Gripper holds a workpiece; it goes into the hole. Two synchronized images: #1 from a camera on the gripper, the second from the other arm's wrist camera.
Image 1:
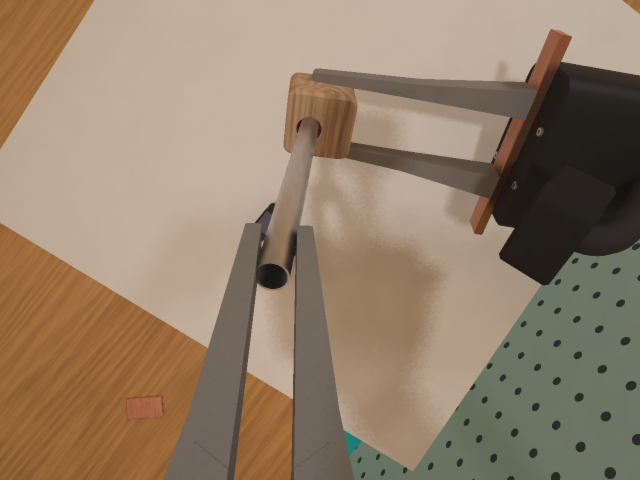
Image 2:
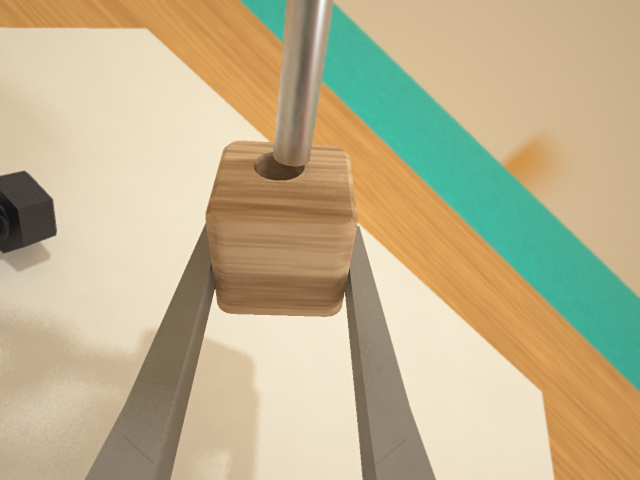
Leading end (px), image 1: (309, 125)
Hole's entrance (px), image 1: (308, 129)
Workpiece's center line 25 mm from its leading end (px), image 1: (305, 141)
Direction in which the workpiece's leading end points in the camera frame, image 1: [0.05, -0.52, 0.85]
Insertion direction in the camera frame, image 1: [-0.02, -0.59, 0.81]
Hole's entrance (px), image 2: (279, 165)
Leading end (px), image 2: (291, 156)
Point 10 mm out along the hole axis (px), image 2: (279, 133)
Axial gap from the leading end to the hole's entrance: 3.0 mm
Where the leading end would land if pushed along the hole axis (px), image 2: (291, 166)
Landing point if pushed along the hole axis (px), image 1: (309, 123)
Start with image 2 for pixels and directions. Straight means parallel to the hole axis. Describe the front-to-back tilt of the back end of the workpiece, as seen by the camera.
Leaning away from the camera
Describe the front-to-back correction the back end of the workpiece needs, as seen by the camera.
Leaning toward the camera
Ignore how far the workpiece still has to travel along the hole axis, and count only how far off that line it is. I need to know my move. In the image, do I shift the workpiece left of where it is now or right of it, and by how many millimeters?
Left of it, 3.3 mm
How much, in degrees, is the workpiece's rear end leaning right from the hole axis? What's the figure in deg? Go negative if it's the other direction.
+4
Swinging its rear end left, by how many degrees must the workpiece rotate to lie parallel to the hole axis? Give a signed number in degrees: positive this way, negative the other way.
+4
